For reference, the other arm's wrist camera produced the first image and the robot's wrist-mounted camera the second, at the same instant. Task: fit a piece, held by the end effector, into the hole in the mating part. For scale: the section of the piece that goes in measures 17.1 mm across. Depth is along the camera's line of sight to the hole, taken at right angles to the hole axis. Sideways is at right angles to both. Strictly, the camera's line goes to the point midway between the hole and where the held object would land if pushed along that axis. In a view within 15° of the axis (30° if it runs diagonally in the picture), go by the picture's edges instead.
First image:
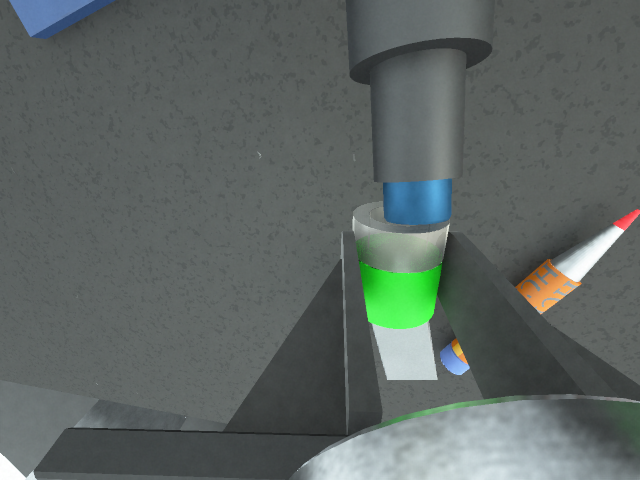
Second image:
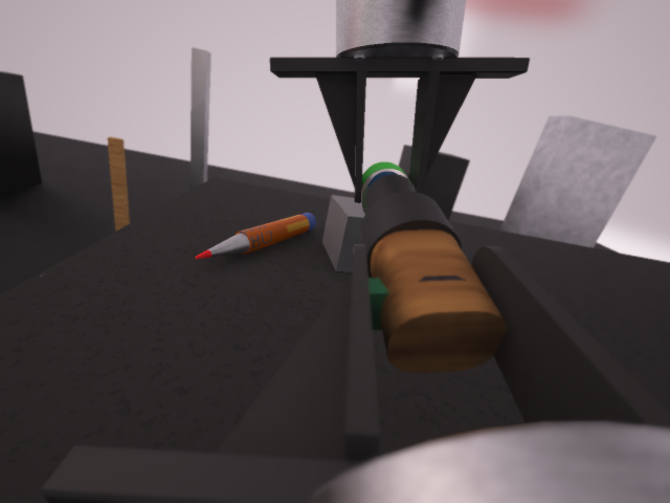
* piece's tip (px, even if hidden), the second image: (385, 187)

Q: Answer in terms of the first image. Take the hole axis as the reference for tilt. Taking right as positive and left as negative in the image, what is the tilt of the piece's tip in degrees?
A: 6.9°

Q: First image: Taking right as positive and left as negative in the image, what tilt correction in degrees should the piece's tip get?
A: -6.9°
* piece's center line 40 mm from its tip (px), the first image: (415, 52)

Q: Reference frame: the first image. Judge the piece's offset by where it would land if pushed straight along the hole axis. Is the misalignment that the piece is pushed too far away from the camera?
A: No

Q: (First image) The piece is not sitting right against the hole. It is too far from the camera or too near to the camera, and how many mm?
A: Too near to the camera, by 6.5 mm.
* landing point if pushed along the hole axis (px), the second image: (385, 186)
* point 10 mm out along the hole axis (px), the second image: (392, 207)
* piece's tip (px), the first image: (416, 218)
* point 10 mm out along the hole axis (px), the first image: (403, 181)
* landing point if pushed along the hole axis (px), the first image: (415, 224)
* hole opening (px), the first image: (399, 215)

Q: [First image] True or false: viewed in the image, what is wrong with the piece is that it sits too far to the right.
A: True

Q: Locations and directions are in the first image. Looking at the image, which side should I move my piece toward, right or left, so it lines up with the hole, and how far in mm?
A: Left, 4.6 mm
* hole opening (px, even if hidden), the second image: (389, 201)

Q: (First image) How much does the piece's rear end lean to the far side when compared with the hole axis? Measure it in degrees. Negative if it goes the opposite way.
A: +9.1

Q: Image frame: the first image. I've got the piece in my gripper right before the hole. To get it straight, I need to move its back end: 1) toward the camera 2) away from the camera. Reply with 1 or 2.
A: 1

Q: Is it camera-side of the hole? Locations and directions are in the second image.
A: Yes.

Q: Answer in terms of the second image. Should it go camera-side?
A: No.
